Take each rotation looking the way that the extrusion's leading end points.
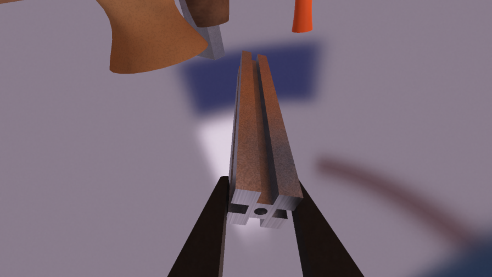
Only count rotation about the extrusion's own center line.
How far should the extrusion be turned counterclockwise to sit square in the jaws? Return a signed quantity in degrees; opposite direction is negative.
13
